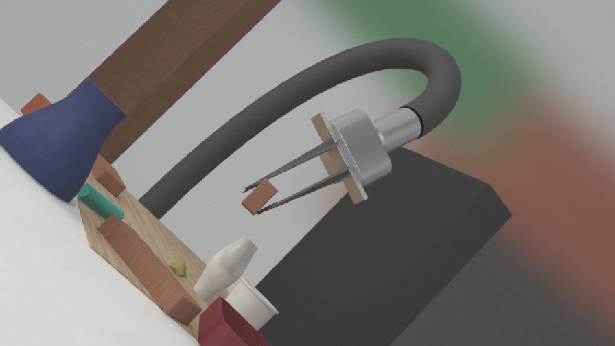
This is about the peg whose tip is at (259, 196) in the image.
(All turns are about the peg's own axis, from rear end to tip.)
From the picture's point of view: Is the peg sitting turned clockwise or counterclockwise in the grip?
counterclockwise
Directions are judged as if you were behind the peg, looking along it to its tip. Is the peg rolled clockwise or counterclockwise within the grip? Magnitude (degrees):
clockwise, 18.1 deg
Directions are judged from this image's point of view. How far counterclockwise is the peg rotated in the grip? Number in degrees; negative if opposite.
18.1
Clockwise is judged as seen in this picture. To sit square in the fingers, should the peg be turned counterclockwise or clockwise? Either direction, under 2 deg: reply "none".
clockwise
